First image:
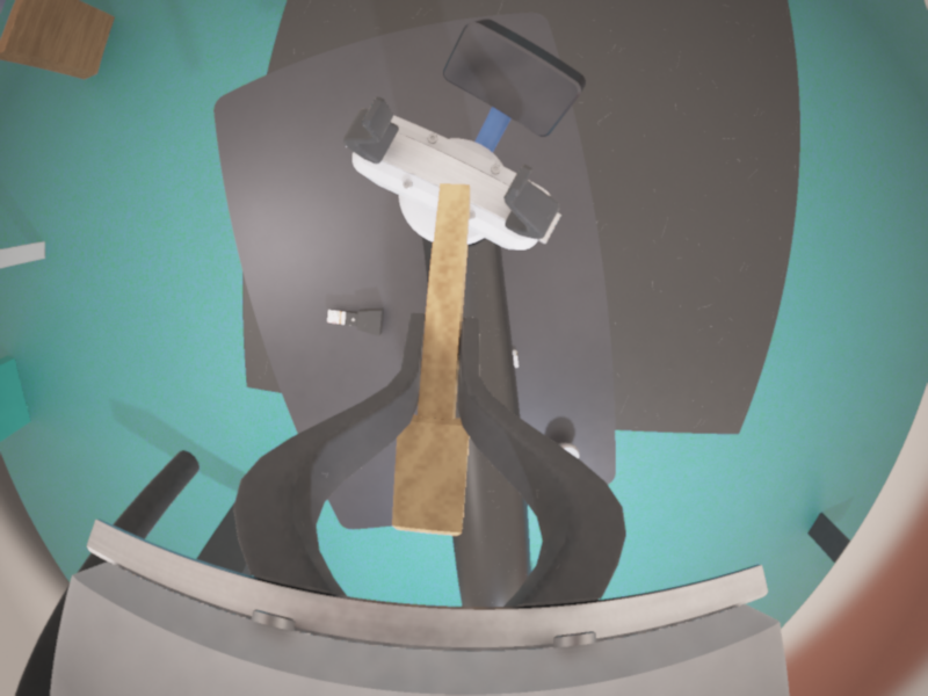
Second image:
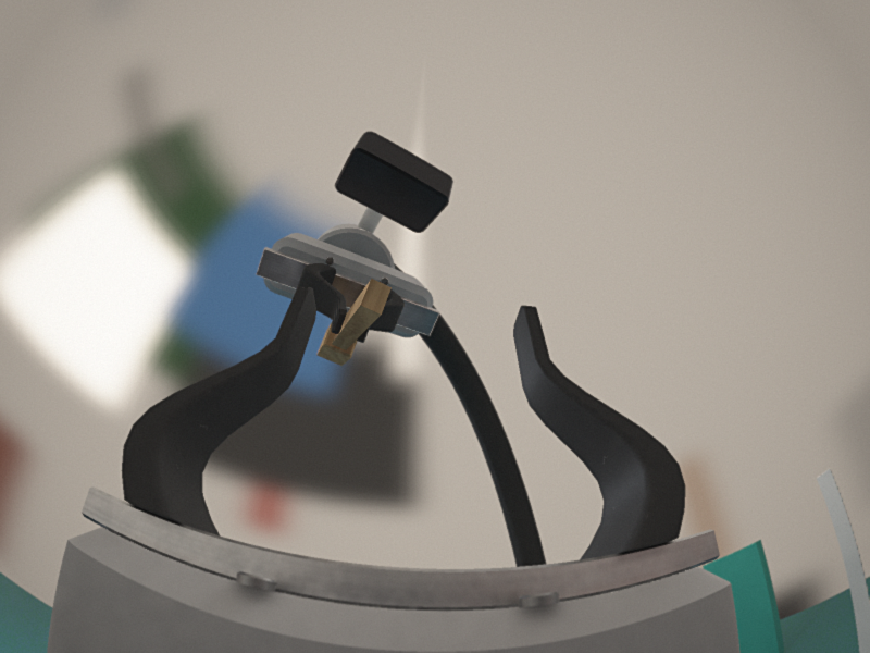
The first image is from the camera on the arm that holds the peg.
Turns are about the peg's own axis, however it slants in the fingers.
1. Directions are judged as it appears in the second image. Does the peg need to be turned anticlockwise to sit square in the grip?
Yes
